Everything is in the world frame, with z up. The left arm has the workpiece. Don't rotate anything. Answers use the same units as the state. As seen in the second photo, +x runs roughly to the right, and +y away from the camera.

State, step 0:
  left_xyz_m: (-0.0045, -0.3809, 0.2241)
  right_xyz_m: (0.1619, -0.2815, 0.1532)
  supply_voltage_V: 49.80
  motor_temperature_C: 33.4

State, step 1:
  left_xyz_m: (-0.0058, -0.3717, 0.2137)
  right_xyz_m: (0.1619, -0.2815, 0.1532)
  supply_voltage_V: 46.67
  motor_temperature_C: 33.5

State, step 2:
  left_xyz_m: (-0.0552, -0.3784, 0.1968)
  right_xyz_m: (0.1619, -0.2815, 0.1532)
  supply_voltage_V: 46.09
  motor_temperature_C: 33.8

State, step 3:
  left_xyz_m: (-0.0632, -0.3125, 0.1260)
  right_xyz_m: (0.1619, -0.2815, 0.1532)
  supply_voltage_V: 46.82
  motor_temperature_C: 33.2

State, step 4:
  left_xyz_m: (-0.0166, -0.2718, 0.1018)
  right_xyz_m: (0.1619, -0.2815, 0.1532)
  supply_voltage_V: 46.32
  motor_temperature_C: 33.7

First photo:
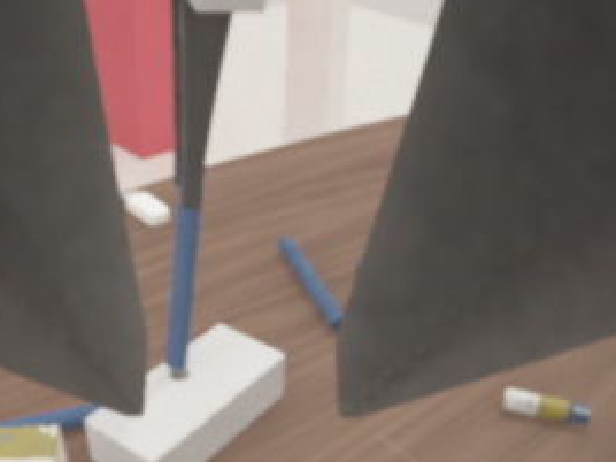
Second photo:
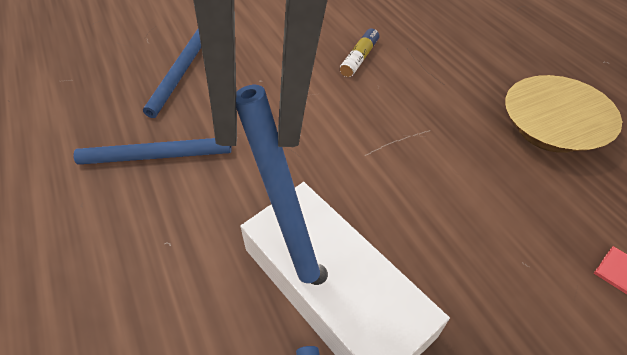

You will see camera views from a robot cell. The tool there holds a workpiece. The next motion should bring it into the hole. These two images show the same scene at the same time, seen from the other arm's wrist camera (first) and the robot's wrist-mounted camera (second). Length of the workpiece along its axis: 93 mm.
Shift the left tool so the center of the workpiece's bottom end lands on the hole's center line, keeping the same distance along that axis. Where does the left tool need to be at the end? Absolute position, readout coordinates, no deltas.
(-0.0135, -0.2705, 0.1018)
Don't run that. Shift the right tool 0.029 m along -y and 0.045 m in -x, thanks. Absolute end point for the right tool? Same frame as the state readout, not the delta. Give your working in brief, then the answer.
Now at (0.1619, -0.2815, 0.1532)
Move by (-0.0450, -0.0290, 0.0000)
x: 0.1619 - 0.0450 = 0.1169
y: -0.2815 - 0.0290 = -0.3105
z: 0.1532 + 0.0000 = 0.1532
Answer: (0.1169, -0.3105, 0.1532)
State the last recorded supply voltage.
46.32 V
